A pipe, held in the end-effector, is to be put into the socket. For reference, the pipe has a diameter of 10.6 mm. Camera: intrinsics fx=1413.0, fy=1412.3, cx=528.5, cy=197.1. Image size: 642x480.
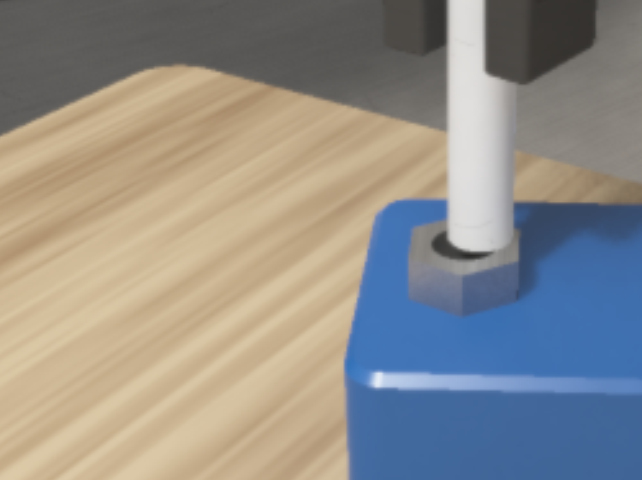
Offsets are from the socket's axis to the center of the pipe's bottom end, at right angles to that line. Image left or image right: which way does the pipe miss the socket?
Image right
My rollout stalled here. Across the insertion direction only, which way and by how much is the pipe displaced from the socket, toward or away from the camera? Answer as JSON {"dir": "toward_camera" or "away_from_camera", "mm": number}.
{"dir": "away_from_camera", "mm": 2.5}
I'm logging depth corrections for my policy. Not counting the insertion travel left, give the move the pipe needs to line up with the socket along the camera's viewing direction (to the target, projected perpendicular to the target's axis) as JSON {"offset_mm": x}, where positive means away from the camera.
{"offset_mm": -2.5}
